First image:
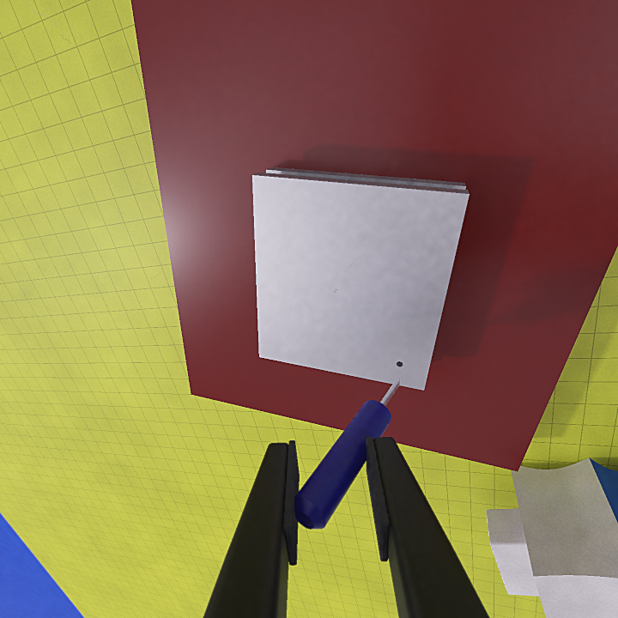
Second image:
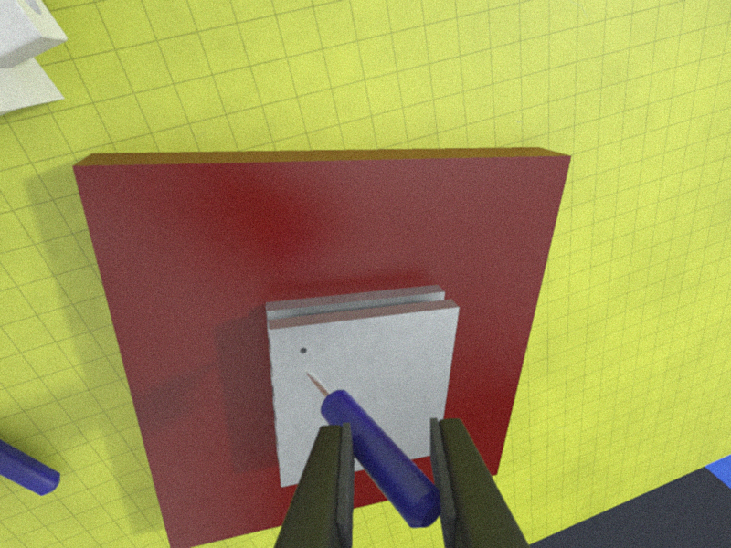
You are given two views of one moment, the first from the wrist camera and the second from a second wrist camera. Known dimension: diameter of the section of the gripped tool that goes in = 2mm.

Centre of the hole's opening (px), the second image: [303, 350]
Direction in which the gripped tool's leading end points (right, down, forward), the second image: [-0.55, -0.34, 0.76]
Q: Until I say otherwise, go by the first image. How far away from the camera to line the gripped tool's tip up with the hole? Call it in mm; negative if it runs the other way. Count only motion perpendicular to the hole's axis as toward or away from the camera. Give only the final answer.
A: 0.4
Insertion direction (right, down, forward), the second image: [-0.27, -0.42, 0.87]
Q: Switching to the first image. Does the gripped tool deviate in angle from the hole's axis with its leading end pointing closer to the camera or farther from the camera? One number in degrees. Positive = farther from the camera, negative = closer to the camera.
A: -1
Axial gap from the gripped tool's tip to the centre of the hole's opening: 9.1 mm
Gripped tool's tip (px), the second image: [305, 369]
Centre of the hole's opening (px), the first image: [399, 364]
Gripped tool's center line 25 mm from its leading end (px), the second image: [347, 418]
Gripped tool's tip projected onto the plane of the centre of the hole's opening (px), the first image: [401, 363]
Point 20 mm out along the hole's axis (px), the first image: [395, 401]
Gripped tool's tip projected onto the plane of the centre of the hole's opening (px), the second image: [301, 352]
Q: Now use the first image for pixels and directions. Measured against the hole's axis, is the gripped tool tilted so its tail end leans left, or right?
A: Left
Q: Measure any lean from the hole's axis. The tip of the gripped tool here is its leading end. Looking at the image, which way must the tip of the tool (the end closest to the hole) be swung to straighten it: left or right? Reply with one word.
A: left
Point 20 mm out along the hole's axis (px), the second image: [313, 391]
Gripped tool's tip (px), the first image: [400, 379]
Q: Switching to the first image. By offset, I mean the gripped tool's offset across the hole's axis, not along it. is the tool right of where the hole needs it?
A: yes
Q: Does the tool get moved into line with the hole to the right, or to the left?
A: left
